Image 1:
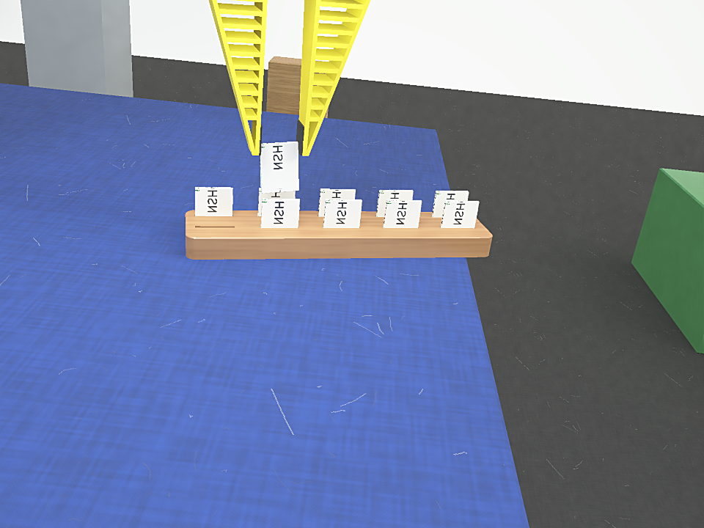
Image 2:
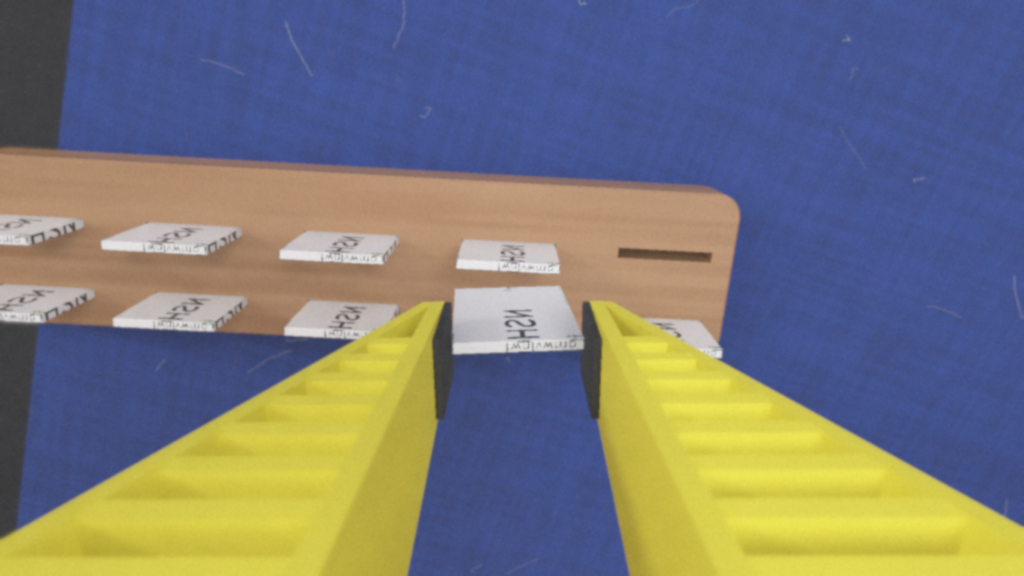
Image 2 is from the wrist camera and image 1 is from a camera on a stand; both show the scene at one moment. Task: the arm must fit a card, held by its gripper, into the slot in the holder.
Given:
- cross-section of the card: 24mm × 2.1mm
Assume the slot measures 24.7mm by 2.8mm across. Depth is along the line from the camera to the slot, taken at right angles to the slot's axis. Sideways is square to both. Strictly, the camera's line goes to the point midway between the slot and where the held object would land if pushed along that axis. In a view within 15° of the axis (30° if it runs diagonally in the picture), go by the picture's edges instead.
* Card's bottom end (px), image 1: (280, 191)
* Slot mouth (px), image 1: (215, 226)
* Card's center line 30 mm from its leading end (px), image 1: (278, 146)
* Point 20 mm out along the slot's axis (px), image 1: (215, 197)
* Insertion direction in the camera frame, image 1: [-0.09, 0.90, 0.43]
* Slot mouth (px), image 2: (664, 255)
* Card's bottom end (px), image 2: (507, 291)
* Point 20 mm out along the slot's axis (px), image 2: (684, 277)
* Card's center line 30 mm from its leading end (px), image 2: (517, 342)
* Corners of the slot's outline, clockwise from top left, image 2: (618, 247), (712, 252), (710, 262), (617, 257)
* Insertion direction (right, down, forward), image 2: [0.01, -0.31, 0.95]
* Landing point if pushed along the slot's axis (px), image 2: (508, 265)
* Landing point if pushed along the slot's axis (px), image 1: (278, 224)

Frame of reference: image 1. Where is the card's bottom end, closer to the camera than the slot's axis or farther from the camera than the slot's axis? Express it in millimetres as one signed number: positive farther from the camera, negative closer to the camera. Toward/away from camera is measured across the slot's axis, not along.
+9

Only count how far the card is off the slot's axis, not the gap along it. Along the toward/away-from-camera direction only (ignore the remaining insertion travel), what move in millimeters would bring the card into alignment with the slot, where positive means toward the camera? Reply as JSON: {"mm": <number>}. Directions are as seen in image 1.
{"mm": 9}

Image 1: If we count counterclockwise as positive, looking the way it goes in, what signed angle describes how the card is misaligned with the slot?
4°

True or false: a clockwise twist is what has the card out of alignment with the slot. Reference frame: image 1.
False

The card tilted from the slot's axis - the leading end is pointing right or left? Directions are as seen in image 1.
Right

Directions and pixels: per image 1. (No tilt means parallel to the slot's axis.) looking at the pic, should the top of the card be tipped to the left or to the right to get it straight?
right

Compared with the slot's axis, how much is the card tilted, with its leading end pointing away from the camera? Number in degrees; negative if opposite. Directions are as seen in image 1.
+1

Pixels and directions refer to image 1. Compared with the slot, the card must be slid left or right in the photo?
Left

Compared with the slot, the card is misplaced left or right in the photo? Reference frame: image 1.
Right

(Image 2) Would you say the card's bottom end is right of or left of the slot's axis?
Left

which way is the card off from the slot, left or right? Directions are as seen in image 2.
left
